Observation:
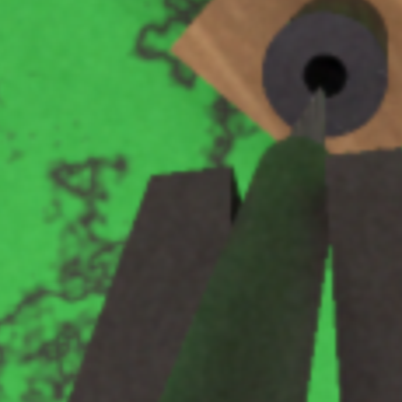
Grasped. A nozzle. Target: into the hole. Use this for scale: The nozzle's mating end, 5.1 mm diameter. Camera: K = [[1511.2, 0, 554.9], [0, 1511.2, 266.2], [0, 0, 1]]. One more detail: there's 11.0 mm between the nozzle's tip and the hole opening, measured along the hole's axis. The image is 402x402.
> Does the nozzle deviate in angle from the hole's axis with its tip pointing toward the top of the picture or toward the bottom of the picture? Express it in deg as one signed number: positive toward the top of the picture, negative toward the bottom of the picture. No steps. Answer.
2
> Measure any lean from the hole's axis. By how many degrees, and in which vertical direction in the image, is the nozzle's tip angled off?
2° up
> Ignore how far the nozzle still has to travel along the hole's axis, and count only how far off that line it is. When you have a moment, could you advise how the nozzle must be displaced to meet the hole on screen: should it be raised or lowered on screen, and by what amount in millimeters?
Raised, 1.0 mm
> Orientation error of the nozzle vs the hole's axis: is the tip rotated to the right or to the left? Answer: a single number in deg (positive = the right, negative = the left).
0
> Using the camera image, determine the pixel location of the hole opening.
[325, 75]
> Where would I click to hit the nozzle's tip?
[320, 93]
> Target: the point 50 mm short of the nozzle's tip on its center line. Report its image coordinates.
[296, 178]
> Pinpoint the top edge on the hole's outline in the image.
[324, 53]
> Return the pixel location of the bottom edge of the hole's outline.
[325, 97]
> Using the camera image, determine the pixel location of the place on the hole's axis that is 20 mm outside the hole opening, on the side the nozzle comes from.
[318, 93]
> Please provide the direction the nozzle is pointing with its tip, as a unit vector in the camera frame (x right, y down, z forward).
[-0.11, -0.26, 0.96]
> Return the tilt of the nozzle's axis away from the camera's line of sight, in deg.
9 deg
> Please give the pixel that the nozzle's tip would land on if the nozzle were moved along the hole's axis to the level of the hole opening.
[323, 83]
